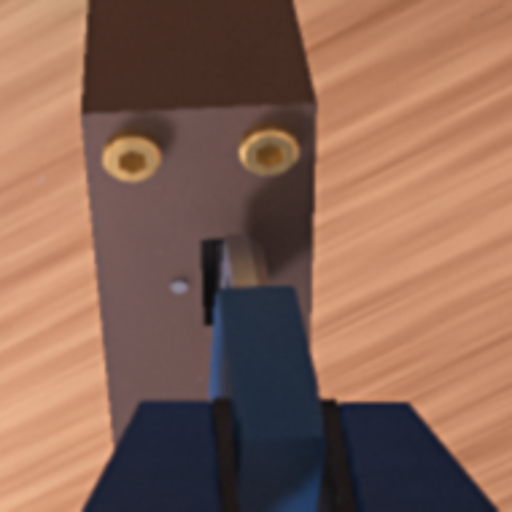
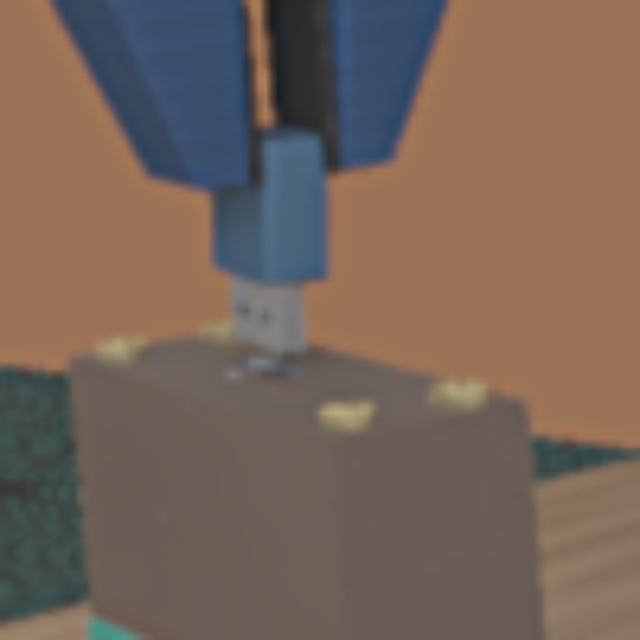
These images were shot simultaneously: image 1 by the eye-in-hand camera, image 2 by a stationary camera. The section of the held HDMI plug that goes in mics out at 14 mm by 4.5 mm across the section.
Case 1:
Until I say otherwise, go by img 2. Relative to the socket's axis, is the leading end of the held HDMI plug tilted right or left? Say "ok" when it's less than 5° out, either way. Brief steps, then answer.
Leading end at (272, 344)
20 mm back along its center line: (267, 189)
If it were straight, that would be at (259, 189)
The difference has a component of 7.9 px right
At about 8.02 px/mm, that's 7.9 / 8.02 = 1.0 mm
Its tail end leans asin(1.0 / 20) = 3° that way, so its leading end points left
Final answer: ok
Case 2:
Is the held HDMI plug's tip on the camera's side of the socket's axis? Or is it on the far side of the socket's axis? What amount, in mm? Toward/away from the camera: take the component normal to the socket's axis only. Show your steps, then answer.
Img 2: leading end at (272, 344), socket at (273, 367)
Img 1: leading end at (240, 276), socket at (223, 282)
Let g be the gap along the axis, d the offset away from img 2's camera, and s the offset to the right in img 2
s ≈ 0.1 mm
In img 2 it looks 2.9 mm out along the axis: 0.98 g + 0.2 d = 2.9
In img 1 it looks -0.6 mm out along the axis: 0.73 g - 0.58 d + 0.36 s = -0.6
Solving: g = 2.2 mm, d = 3.8 mm
Final answer: 3.8 mm to the far side
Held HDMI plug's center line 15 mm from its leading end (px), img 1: (259, 384)
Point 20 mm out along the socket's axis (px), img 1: (236, 428)
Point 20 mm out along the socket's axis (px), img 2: (260, 211)
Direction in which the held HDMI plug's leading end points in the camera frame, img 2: [0.05, 0.99, 0.11]
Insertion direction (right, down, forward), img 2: [0.10, 0.99, 0.12]
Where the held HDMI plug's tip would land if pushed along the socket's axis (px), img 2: (274, 361)
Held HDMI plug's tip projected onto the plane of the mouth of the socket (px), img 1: (238, 262)
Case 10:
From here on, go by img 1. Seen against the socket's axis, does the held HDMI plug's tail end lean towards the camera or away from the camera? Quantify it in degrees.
1° away
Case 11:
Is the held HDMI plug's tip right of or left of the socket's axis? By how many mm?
2.1 mm right
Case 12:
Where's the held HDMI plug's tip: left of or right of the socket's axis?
Right
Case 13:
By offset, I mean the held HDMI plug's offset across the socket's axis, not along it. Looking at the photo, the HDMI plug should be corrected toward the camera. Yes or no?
No
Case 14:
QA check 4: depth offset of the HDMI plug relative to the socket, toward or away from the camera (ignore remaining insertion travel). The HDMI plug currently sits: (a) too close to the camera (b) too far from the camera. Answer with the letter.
a
